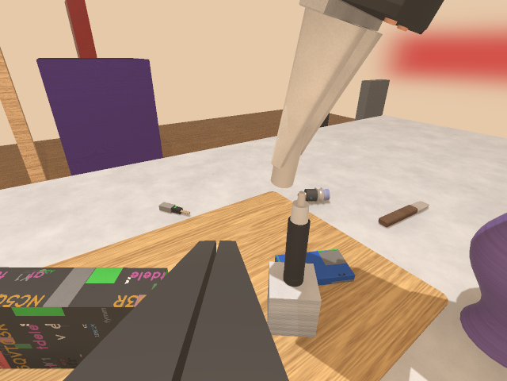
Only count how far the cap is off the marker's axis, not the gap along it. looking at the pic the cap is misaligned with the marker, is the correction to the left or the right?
to the right
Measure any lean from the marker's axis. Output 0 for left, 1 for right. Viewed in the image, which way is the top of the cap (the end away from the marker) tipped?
1
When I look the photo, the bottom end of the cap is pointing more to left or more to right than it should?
left
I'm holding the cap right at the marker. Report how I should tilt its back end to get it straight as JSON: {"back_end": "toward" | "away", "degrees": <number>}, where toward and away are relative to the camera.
{"back_end": "away", "degrees": 8.0}
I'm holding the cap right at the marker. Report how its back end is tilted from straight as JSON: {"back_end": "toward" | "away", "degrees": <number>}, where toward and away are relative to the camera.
{"back_end": "toward", "degrees": 8.0}
